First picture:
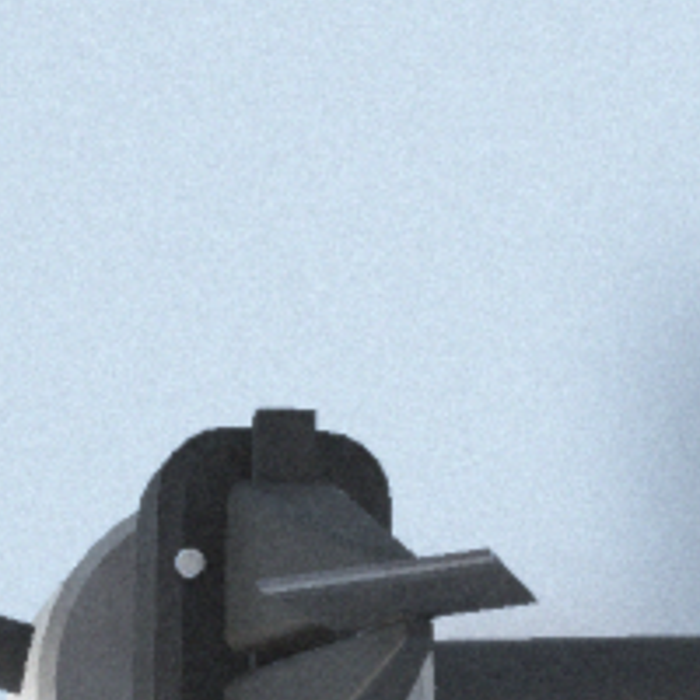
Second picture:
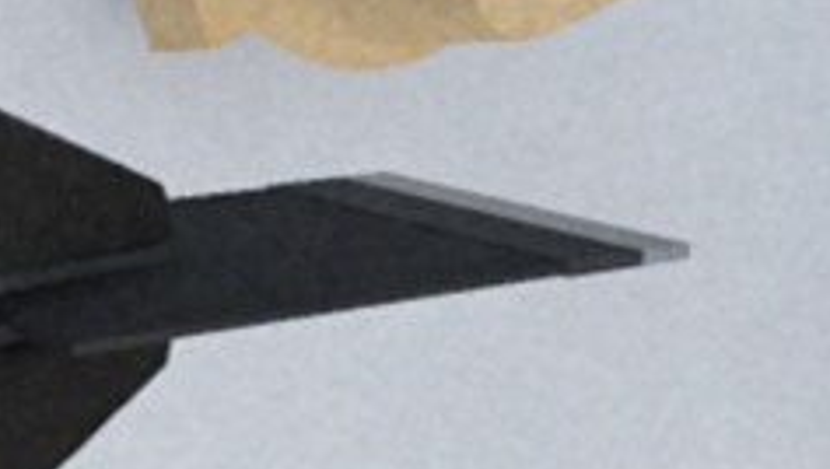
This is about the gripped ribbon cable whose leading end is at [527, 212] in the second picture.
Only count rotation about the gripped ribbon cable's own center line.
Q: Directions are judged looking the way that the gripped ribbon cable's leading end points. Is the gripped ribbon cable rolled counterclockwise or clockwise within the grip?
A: clockwise
